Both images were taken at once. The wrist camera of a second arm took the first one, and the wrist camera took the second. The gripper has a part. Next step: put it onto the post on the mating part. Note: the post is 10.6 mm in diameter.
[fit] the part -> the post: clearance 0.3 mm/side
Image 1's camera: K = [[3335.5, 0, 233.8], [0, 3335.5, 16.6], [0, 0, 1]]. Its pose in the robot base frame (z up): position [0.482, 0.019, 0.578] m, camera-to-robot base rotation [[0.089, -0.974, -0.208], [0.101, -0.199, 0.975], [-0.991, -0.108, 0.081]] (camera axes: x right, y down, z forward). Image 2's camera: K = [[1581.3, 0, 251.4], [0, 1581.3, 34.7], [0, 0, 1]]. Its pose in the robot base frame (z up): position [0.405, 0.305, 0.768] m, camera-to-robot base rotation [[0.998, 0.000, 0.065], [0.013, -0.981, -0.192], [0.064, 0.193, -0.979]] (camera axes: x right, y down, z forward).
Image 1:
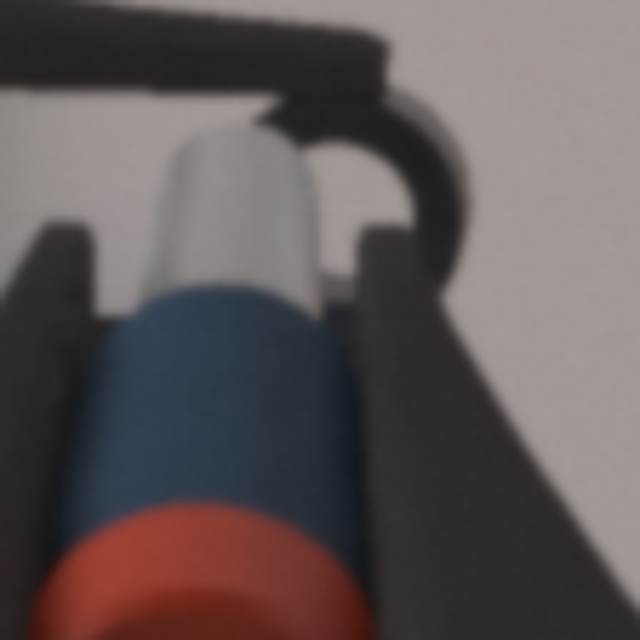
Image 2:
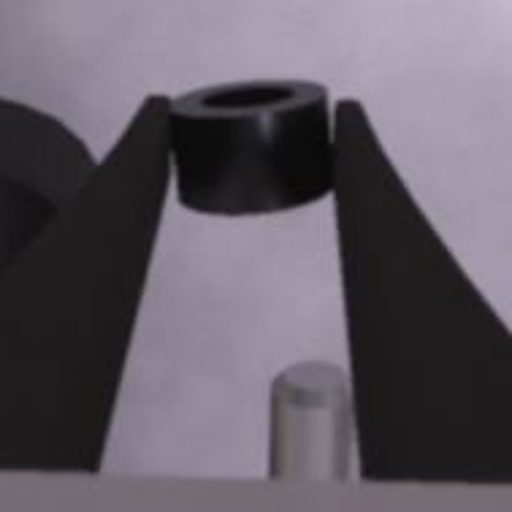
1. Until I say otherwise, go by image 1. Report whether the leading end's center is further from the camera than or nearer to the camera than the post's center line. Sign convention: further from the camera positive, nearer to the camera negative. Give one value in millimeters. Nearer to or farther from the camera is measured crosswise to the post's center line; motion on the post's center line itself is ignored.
7.3
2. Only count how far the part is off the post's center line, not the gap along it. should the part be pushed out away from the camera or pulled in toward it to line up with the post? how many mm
pulled in toward the camera, 7.3 mm
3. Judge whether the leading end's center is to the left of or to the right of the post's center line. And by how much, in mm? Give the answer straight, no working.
6.7 mm right
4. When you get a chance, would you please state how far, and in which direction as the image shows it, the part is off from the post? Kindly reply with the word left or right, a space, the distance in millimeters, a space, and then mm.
right 6.7 mm
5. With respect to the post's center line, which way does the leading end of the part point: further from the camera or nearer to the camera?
Nearer
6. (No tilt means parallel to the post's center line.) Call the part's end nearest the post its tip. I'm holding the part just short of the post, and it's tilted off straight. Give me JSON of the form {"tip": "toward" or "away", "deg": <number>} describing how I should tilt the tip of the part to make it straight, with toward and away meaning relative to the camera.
{"tip": "away", "deg": 6.7}
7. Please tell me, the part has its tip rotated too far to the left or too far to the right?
Too far to the left.
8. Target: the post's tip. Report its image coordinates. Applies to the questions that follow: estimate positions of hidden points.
(238, 195)
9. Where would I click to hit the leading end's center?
(334, 223)
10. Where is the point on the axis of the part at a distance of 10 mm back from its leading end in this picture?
(346, 203)
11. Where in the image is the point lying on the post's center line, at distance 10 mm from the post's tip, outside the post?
(241, 157)
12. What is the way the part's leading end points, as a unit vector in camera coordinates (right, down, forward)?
[-0.12, 0.09, -0.99]
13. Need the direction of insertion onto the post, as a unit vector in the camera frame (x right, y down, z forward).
[-0.02, 0.21, -0.98]
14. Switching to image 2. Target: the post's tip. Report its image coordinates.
(315, 375)
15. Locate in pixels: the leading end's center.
(257, 192)
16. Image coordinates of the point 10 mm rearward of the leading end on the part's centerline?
(248, 110)
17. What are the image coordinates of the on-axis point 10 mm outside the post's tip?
(317, 297)
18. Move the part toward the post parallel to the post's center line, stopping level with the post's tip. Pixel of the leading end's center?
(253, 347)
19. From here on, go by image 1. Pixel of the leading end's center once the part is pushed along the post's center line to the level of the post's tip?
(337, 305)
